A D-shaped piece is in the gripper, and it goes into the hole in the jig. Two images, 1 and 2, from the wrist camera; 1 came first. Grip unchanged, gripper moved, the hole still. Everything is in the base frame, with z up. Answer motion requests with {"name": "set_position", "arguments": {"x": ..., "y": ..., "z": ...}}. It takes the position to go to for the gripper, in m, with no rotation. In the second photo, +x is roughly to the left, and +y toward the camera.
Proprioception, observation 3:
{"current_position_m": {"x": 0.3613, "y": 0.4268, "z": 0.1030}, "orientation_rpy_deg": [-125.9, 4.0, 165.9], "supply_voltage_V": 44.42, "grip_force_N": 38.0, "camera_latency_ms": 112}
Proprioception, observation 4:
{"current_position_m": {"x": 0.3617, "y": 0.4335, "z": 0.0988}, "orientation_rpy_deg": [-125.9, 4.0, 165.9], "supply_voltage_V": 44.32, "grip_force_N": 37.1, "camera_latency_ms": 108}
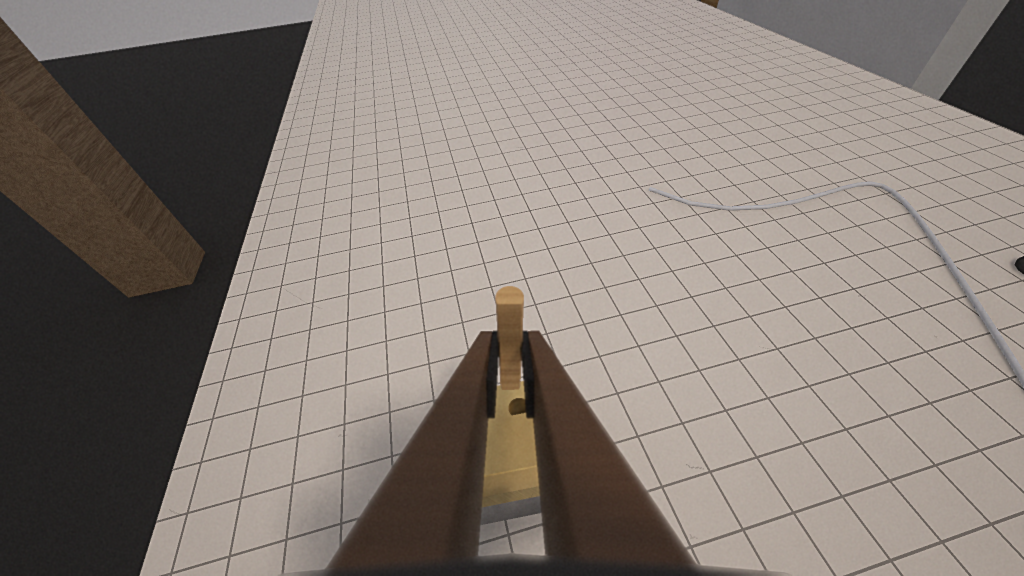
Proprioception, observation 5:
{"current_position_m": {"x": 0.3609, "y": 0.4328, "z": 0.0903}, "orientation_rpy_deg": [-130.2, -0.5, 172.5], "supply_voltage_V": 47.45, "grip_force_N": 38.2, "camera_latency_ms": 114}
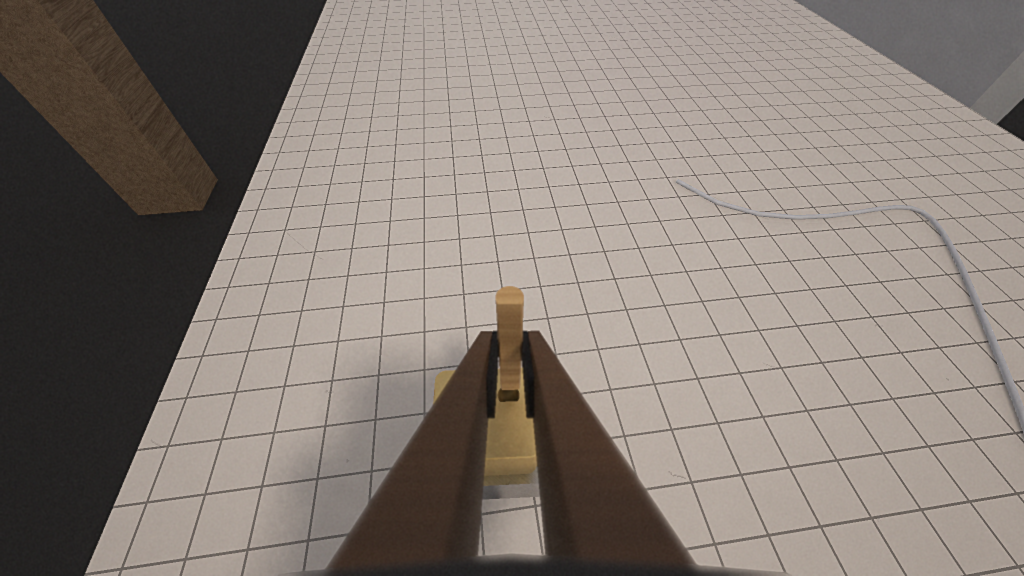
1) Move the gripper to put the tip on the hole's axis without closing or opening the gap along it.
{"name": "set_position", "arguments": {"x": 0.3618, "y": 0.4343, "z": 0.0903}}

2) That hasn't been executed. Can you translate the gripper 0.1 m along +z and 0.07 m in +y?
{"name": "set_position", "arguments": {"x": 0.3609, "y": 0.5028, "z": 0.1903}}

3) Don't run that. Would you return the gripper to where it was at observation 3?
{"name": "set_position", "arguments": {"x": 0.3613, "y": 0.4268, "z": 0.1030}}
